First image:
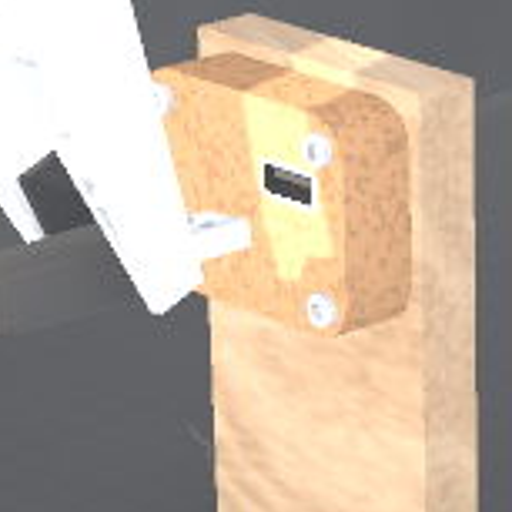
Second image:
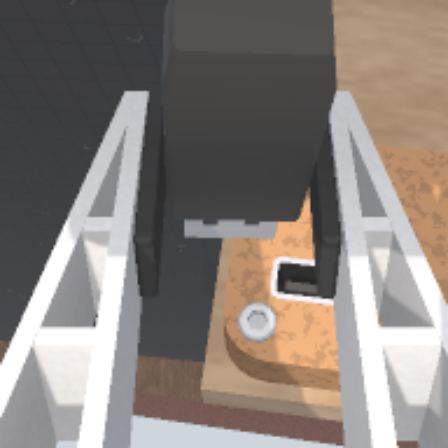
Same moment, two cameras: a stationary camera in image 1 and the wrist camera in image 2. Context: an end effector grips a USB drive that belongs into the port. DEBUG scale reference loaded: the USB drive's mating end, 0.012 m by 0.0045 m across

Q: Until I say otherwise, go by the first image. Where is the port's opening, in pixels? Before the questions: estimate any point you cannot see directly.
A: (288, 184)
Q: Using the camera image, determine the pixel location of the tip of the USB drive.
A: (228, 228)
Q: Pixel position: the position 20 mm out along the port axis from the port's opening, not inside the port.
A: (193, 211)
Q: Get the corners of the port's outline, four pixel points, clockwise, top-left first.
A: (264, 161), (312, 177), (313, 207), (265, 191)
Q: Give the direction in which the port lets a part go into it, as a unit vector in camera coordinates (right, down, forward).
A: [0.78, -0.31, 0.55]
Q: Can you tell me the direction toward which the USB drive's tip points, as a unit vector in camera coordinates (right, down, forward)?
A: [0.81, -0.31, 0.50]
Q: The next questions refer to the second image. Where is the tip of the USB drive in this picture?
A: (229, 222)
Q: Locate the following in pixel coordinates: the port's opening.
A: (317, 281)
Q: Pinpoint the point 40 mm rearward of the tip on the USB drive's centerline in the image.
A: (247, 63)
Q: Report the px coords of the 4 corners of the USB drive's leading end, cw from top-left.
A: (184, 206), (274, 208), (274, 239), (183, 237)
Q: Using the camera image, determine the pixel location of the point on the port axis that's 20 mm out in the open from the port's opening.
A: (328, 236)
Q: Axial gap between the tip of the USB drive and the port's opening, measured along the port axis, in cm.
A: 2.3 cm
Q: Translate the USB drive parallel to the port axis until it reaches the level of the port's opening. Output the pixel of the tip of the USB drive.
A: (230, 277)
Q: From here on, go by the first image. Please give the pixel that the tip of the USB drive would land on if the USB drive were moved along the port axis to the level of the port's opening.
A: (341, 196)
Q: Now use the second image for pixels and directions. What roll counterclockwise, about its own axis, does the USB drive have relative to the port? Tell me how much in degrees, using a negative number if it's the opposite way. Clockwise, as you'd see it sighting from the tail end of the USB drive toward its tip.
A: 7
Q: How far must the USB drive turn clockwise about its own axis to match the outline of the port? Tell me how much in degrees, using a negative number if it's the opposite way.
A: 7
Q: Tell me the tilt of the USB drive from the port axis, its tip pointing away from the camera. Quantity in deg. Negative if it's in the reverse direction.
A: -1
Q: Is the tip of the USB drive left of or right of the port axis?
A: Left
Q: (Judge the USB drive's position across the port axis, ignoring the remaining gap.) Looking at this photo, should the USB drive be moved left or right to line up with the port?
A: It should be moved right.
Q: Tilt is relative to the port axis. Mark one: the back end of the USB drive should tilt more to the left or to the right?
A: left
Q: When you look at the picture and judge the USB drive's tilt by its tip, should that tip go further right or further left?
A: The tip should go further right.
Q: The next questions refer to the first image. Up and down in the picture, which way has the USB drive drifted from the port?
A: Down
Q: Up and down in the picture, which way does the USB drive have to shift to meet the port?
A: Up
